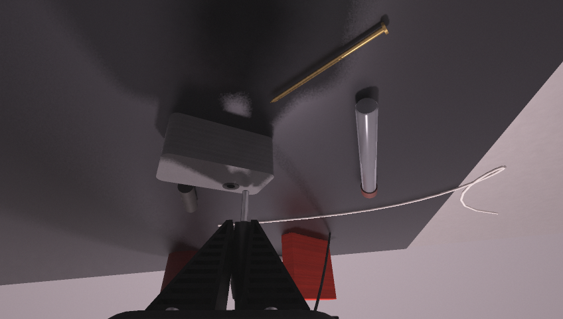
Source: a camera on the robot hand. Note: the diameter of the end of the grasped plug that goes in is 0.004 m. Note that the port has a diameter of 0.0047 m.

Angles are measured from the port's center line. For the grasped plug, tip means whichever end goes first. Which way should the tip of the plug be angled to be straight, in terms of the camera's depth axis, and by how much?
Away from the camera, 13°
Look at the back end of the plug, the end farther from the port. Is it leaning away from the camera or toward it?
Away
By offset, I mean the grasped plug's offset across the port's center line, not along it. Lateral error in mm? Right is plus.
9 mm
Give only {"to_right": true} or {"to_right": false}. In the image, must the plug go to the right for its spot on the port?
{"to_right": false}
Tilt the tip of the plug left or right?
Left
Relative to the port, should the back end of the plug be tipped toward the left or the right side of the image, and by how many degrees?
Toward the right side, 2 degrees
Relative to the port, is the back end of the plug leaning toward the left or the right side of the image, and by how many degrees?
Toward the left side, 2 degrees
